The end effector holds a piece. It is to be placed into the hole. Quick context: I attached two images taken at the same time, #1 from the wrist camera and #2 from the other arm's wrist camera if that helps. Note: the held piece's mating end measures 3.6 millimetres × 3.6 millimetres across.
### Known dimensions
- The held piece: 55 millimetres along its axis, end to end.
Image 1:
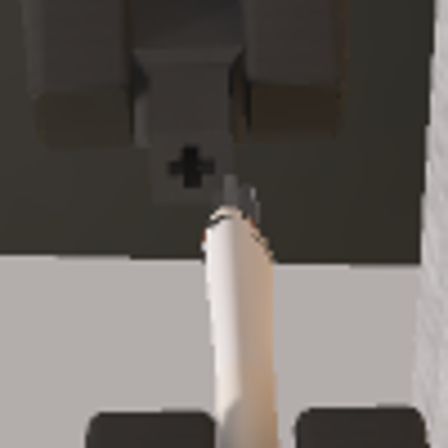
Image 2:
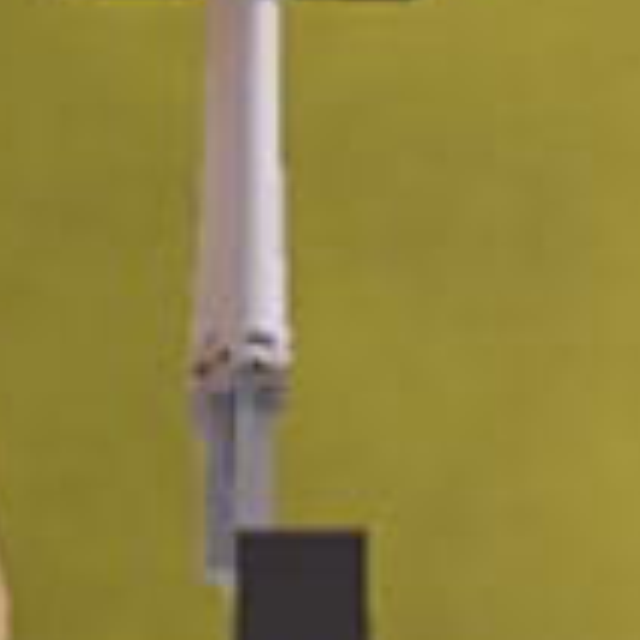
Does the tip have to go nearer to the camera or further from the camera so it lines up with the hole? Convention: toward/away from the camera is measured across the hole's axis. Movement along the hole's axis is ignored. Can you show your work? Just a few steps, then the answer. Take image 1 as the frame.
Image 1: tip at (233,191), hole at (191,167)
Image 2: tip at (235,577), hole at (301,559)
Let g be the gap along the axis, d the offset away from image 1's camera, and s the offset to the right in image 1
s ≈ 3.5 mm
In image 1 it looks 2.2 mm out along the axis: 0.49 g + 0.87 d - 0.02 s = 2.2
In image 2 it looks -0.9 mm out along the axis: 0.9 g - 0.44 d + 0.01 s = -0.9
Solving: g = 0.2 mm, d = 2.5 mm
So: Nearer
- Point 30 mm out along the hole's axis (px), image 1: (197,371)
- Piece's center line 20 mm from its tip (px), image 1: (242,322)
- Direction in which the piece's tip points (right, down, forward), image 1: [-0.04, -0.38, 0.92]
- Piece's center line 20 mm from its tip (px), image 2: (239,254)
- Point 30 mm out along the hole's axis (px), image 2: (301,88)
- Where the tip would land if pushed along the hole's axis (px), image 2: (235,579)
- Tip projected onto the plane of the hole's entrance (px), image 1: (233,191)
